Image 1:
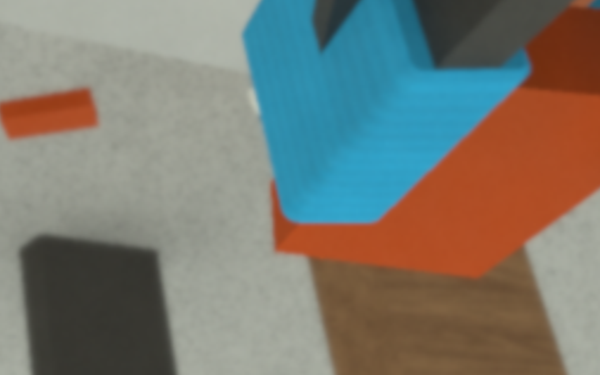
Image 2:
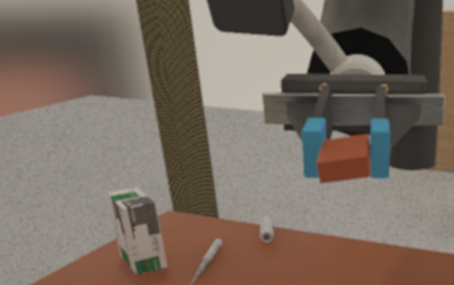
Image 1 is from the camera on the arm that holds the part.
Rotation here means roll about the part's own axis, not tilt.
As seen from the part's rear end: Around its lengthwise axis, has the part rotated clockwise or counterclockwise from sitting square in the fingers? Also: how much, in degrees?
clockwise, 8°

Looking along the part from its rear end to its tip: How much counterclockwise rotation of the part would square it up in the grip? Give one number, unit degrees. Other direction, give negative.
+8
